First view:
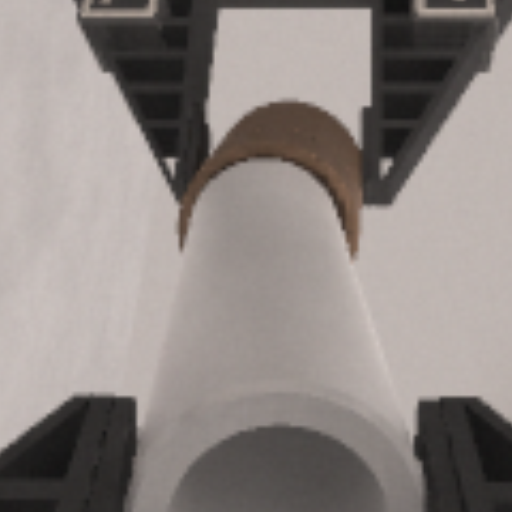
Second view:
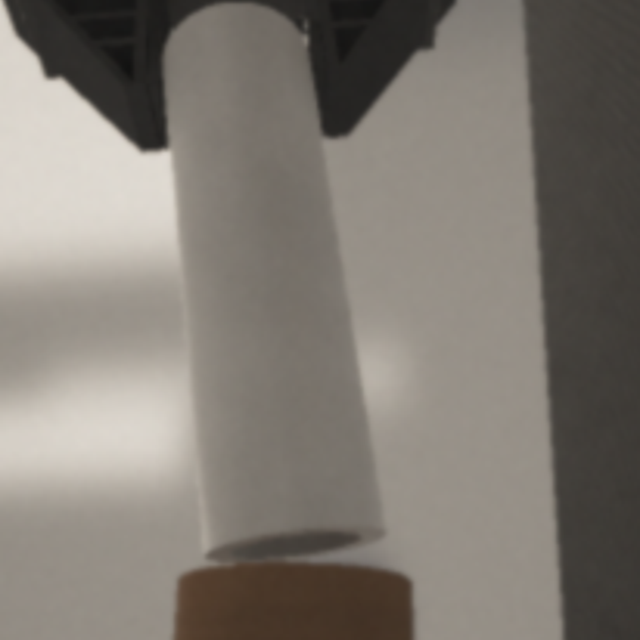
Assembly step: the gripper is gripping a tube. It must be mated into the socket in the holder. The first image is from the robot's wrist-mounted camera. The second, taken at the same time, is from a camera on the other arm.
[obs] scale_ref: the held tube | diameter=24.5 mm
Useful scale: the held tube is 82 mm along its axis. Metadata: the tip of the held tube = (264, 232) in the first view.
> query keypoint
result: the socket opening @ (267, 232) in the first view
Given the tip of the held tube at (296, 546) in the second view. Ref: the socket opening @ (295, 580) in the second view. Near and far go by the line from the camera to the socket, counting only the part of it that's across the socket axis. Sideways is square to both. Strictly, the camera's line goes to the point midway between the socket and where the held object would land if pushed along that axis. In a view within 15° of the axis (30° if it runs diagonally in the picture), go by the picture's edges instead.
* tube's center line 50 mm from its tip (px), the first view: (270, 360)
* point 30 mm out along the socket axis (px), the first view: (241, 301)
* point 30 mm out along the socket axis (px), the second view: (298, 376)
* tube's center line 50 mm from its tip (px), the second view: (256, 228)
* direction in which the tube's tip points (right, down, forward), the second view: [0.13, 0.95, -0.29]
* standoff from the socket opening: 4 mm
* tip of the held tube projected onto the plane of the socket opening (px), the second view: (295, 578)
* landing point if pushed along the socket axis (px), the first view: (267, 224)

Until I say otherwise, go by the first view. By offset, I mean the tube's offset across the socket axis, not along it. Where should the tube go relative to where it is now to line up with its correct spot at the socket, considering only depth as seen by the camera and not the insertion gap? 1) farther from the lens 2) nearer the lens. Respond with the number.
1

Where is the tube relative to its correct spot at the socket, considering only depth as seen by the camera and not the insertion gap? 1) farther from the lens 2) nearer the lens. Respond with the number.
2

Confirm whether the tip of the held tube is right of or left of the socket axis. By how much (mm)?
left, 1 mm

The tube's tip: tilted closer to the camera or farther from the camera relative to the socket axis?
farther

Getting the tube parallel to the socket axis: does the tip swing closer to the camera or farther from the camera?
closer

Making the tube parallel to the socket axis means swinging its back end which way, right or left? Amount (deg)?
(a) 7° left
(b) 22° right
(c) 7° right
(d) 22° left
a

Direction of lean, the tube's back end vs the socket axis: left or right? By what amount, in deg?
right, 7°

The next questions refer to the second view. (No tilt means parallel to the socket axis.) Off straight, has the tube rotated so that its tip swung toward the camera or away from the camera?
Away from the camera

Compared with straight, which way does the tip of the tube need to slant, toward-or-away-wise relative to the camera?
Toward the camera
